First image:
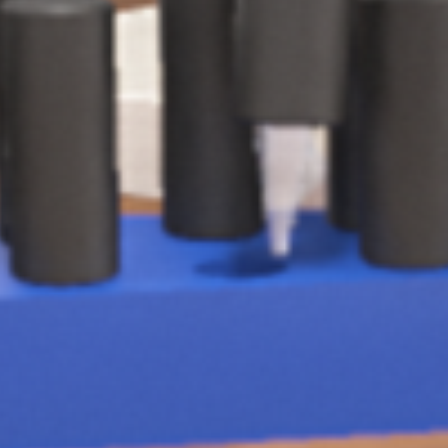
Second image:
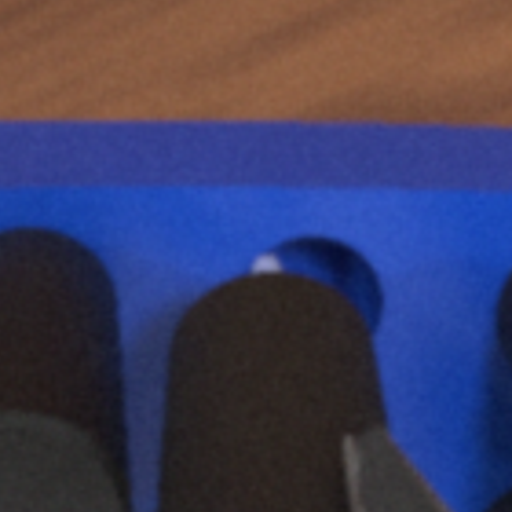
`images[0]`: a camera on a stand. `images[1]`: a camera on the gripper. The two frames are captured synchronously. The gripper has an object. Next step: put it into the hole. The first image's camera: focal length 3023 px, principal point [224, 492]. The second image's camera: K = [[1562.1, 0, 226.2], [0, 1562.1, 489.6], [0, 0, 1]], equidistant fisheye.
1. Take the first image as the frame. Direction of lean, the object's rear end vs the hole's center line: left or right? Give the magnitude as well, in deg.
right, 4.2 degrees

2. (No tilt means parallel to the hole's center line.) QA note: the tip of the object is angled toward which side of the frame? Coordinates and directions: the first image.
Left

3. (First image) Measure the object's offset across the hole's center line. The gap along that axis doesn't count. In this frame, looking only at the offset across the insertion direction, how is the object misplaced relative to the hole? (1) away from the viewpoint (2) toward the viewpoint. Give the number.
2

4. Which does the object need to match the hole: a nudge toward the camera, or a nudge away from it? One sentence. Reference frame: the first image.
It needs a nudge away from the camera.

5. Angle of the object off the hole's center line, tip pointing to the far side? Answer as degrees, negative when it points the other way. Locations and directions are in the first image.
-4.7
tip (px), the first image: [278, 252]
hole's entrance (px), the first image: [240, 268]
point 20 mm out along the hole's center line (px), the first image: [239, 164]
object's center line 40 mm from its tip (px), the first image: [292, 37]
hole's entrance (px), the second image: [309, 307]
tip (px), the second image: [266, 264]
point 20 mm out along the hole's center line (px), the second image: [334, 375]
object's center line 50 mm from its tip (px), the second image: [279, 498]
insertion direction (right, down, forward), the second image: [-0.09, -0.47, 0.88]
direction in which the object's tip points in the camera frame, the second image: [0.00, -0.53, 0.85]
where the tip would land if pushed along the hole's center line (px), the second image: [262, 252]
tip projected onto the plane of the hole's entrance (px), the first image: [278, 275]
